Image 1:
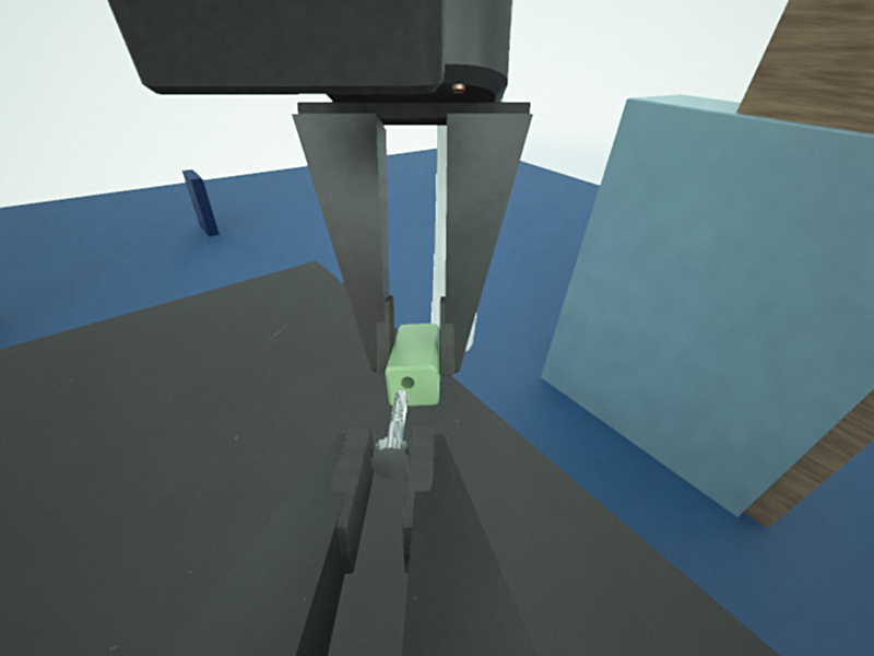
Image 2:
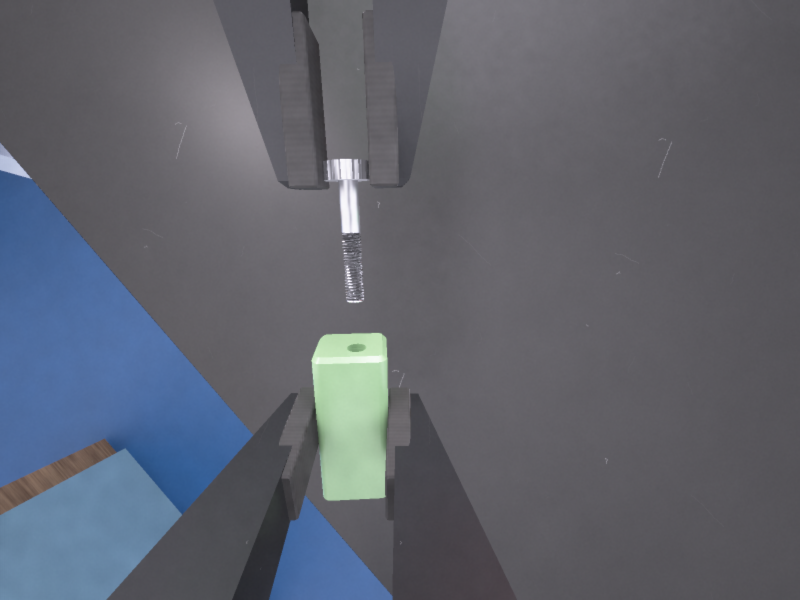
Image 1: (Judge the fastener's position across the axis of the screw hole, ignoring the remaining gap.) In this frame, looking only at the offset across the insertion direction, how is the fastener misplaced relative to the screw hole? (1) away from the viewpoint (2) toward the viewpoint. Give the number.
2
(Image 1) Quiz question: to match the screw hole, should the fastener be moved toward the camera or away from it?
Away from it
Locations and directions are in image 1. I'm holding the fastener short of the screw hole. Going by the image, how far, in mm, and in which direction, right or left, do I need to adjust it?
1.3 mm, right
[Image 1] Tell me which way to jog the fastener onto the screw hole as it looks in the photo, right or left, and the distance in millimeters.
Right, 1.3 millimeters
